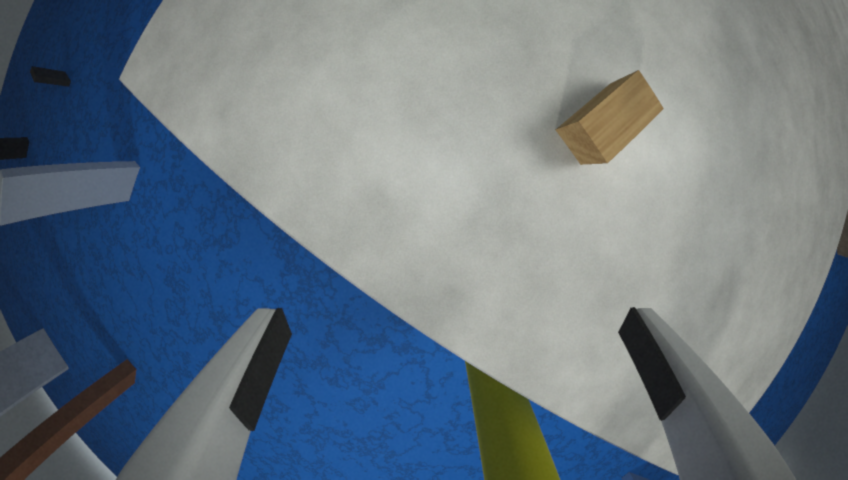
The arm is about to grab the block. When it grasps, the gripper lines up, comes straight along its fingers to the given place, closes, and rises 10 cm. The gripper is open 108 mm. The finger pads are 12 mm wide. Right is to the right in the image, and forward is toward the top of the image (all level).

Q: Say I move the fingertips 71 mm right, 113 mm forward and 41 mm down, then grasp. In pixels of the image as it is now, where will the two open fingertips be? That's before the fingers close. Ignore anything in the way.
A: (496, 14) and (690, 61)

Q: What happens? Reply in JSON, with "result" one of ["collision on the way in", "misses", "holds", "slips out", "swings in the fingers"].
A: {"result": "misses"}

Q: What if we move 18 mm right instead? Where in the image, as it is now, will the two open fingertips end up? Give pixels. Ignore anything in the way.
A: (342, 324) and (662, 314)

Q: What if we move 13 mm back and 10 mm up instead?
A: (282, 372) and (628, 368)
